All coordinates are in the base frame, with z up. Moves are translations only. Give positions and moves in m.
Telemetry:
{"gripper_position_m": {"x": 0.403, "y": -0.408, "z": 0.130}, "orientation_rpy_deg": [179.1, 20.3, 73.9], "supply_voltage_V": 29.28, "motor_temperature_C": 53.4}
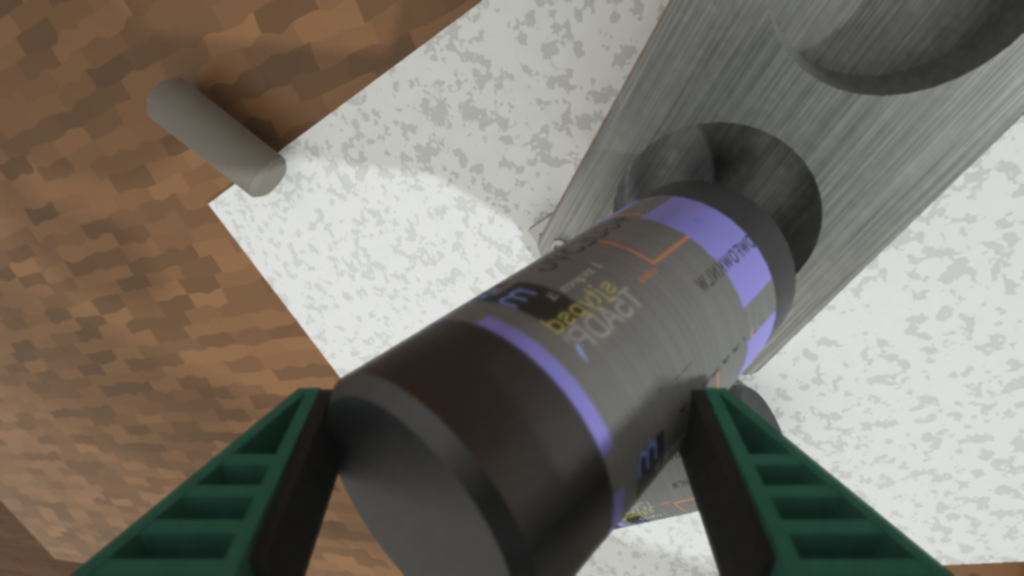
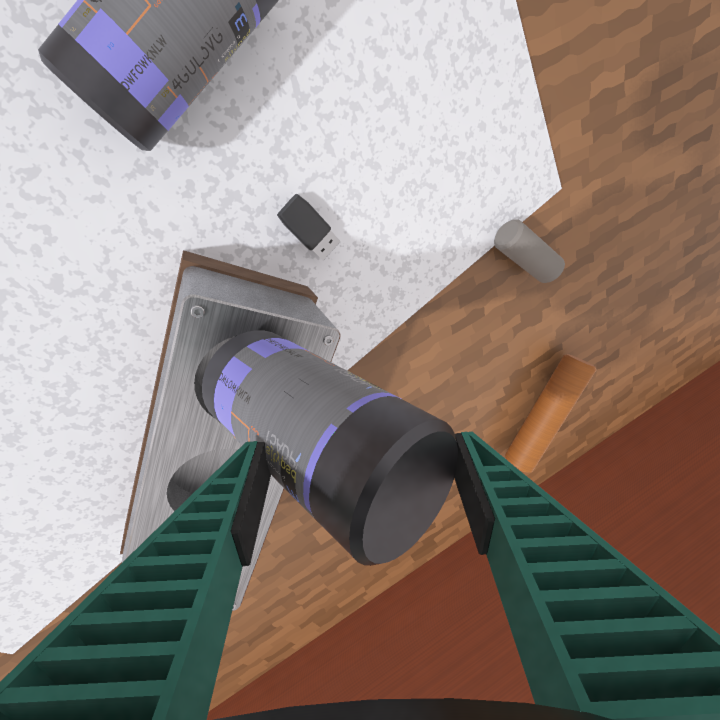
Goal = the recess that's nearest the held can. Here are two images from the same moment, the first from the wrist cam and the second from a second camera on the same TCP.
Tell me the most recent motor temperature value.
53.4 C

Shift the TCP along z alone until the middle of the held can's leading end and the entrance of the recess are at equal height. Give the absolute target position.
{"x": 0.403, "y": -0.408, "z": 0.122}

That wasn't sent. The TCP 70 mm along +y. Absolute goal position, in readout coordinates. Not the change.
{"x": 0.403, "y": -0.338, "z": 0.130}
